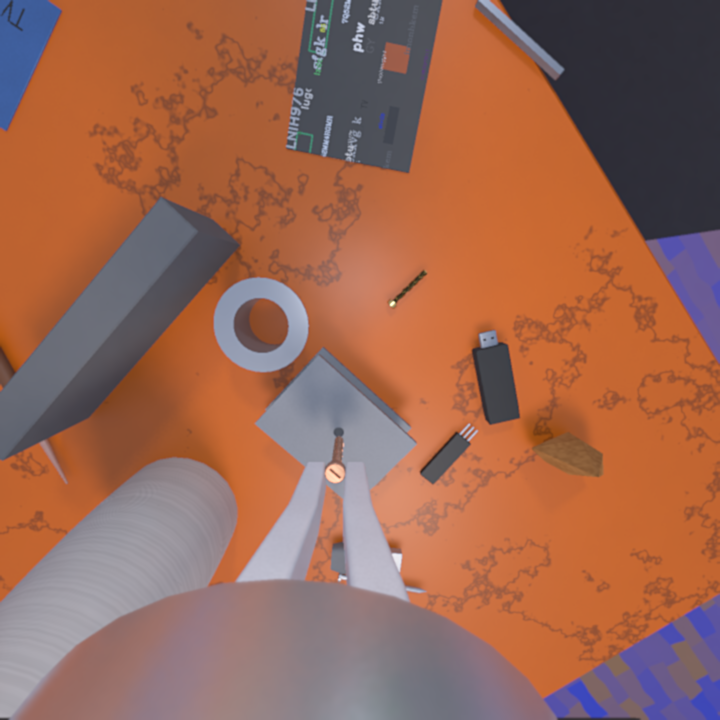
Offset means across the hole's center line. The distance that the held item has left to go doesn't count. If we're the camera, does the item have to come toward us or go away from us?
toward us
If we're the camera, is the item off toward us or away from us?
away from us
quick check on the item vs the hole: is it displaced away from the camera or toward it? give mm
away from the camera, 3.1 mm
